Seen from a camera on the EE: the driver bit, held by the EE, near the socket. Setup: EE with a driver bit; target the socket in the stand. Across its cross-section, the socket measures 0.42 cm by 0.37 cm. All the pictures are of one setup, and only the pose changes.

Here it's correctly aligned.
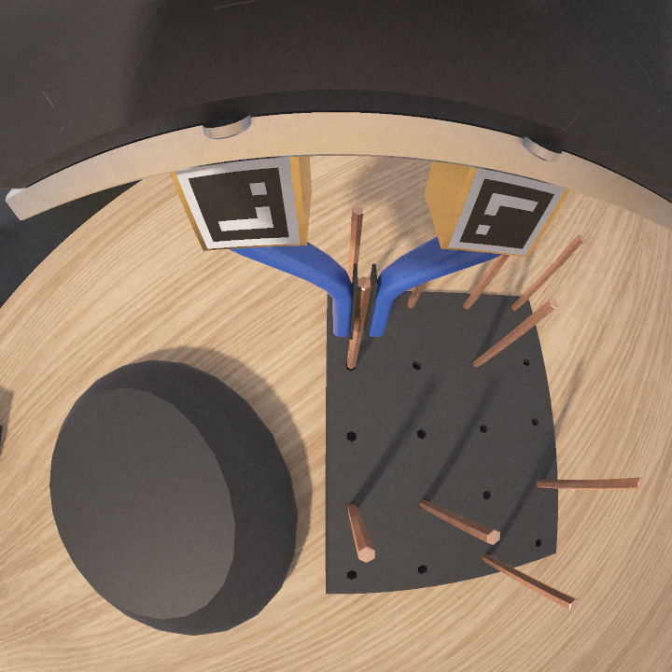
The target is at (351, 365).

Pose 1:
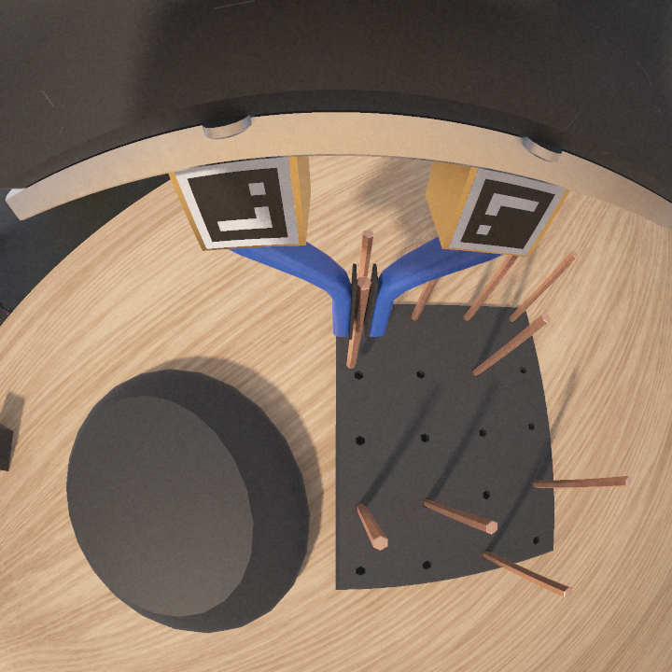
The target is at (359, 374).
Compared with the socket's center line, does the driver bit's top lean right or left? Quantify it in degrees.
0°

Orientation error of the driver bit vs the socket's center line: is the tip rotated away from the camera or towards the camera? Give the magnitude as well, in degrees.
1° away
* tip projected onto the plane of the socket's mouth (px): (350, 372)

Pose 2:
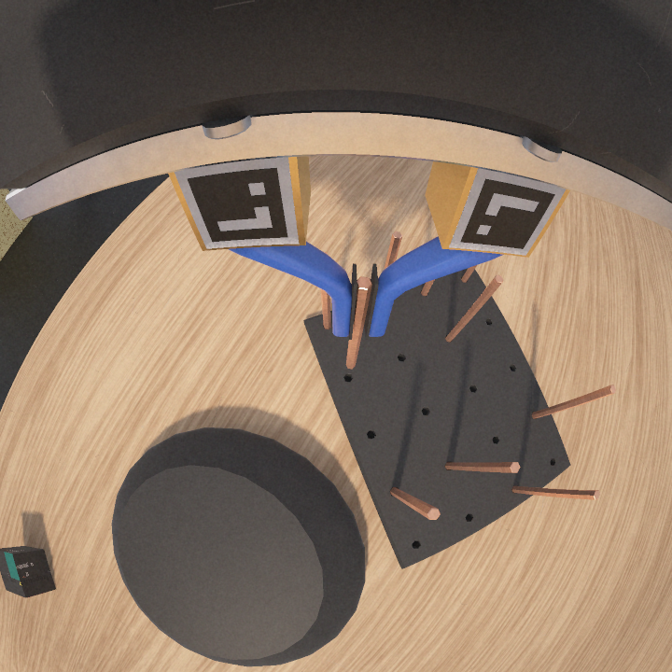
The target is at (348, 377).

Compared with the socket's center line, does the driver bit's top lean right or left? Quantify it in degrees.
0°

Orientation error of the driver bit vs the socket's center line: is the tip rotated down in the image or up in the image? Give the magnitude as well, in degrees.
0°
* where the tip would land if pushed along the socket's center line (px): (348, 377)

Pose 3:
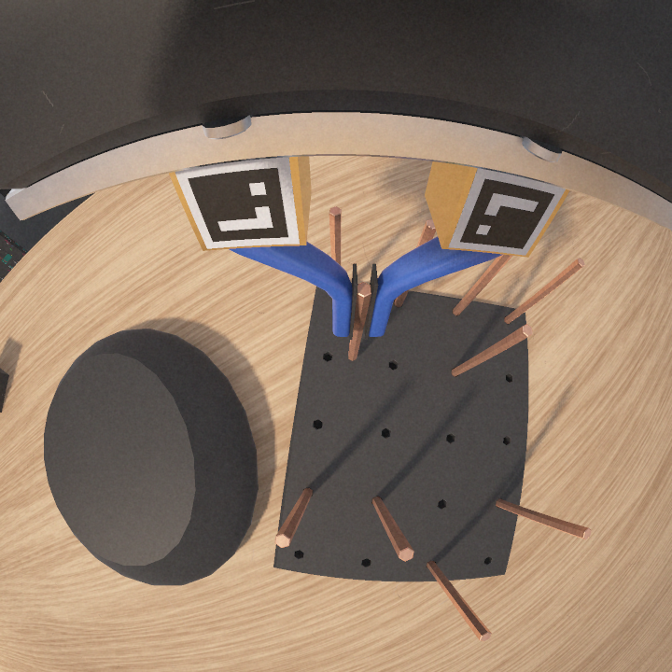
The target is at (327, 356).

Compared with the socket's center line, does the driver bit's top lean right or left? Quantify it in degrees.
0°

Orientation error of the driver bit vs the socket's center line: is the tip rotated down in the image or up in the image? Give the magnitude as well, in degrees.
0°

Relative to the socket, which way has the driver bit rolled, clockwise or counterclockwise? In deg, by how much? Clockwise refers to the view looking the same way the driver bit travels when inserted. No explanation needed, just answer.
8° counterclockwise
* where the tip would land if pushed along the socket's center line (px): (352, 358)

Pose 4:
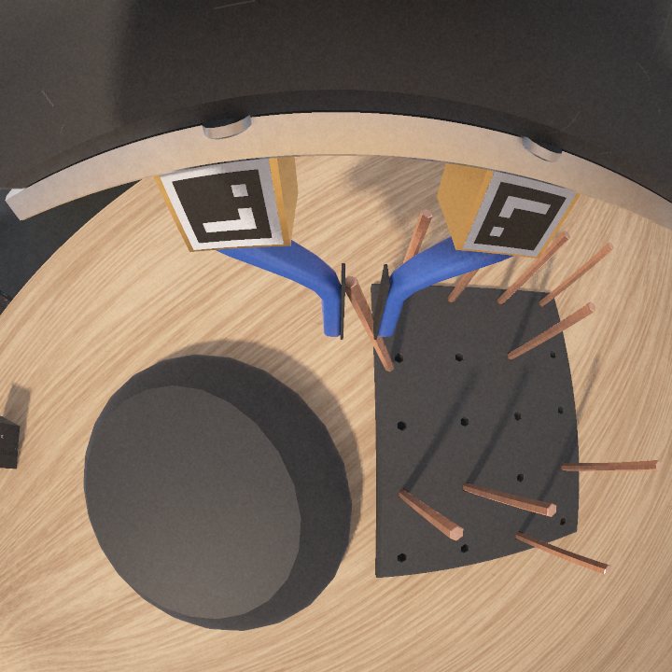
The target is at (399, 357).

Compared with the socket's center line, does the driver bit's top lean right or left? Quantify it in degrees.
18° left

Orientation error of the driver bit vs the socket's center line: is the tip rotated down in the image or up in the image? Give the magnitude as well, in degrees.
5° down
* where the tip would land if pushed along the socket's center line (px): (387, 370)

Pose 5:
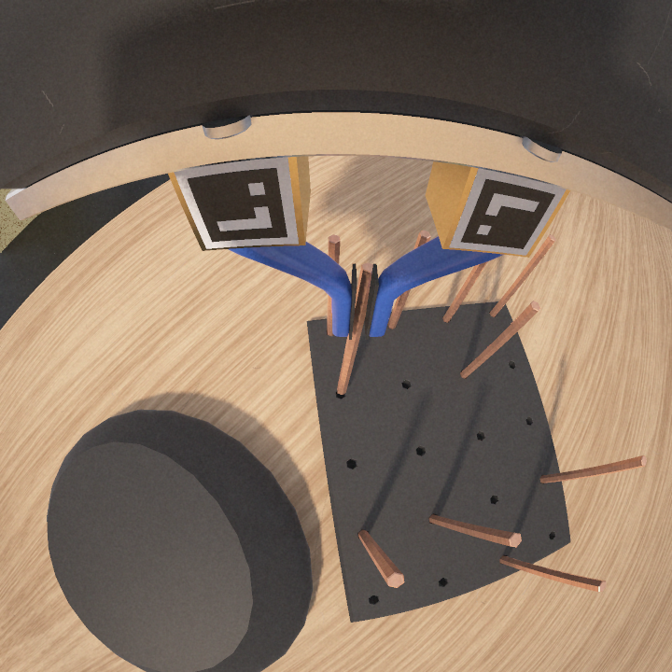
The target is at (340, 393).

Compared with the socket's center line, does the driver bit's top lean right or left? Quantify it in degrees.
2° right

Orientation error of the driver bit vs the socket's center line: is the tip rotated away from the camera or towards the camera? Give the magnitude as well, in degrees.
11° towards

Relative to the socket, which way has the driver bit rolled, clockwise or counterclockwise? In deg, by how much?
2° clockwise
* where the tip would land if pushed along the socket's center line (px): (340, 394)

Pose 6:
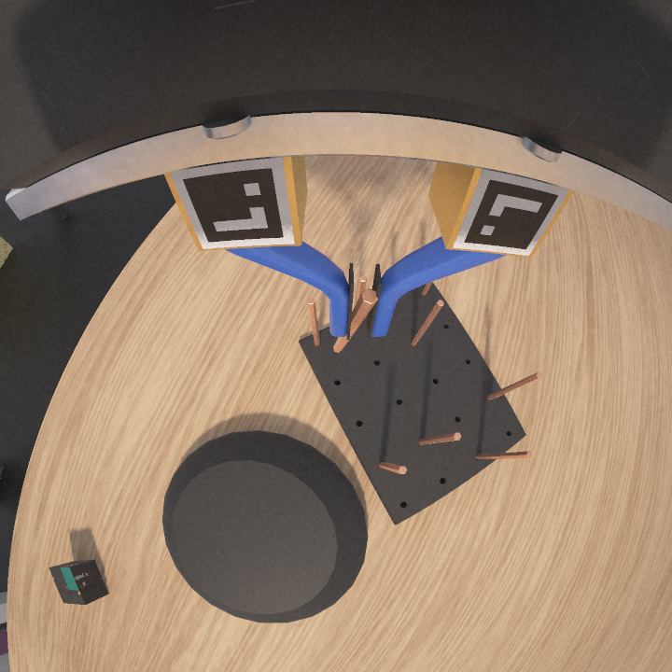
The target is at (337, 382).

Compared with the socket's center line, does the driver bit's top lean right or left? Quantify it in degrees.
6° right

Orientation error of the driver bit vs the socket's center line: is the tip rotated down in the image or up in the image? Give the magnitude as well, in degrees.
9° up
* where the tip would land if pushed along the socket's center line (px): (336, 383)

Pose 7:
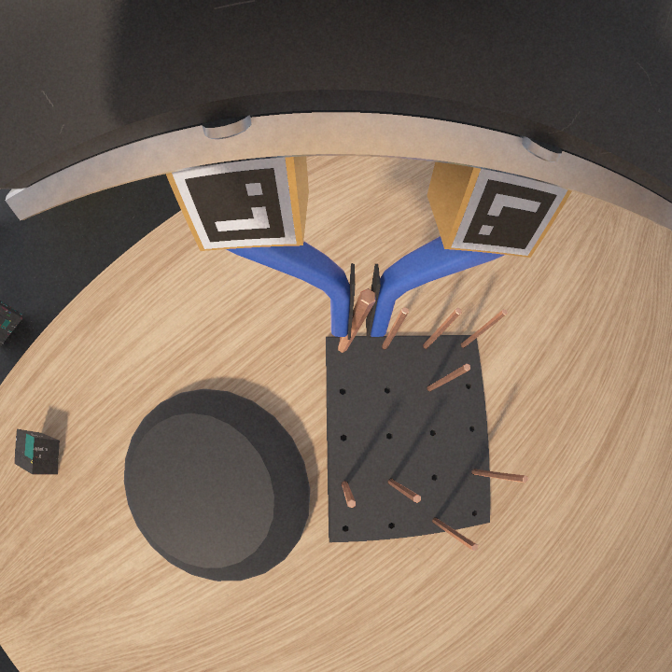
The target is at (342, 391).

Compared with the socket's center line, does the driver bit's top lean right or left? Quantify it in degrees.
3° right

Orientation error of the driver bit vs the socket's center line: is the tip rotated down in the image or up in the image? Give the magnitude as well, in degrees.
7° up
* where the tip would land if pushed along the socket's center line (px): (337, 379)
